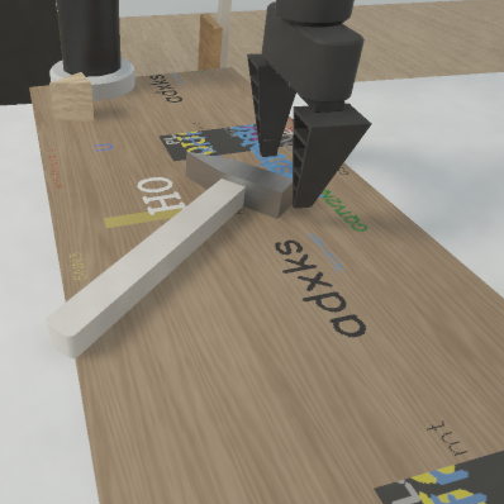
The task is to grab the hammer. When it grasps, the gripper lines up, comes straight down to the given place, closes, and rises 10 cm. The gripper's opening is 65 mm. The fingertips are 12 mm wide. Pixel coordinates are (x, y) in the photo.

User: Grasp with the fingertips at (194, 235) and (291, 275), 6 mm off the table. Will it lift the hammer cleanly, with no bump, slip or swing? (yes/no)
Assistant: no
